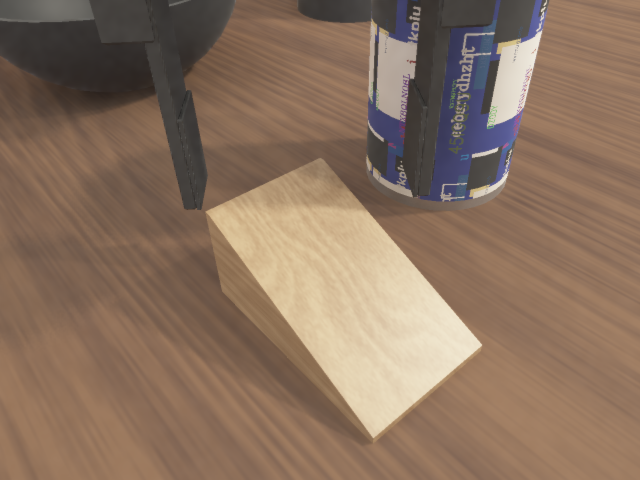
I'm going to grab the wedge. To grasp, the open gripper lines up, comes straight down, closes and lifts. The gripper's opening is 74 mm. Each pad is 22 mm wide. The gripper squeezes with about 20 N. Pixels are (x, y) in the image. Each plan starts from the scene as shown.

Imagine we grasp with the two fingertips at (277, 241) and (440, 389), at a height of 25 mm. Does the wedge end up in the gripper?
No

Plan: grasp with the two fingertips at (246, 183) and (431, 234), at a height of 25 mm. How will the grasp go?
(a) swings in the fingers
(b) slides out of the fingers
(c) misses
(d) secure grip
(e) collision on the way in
b
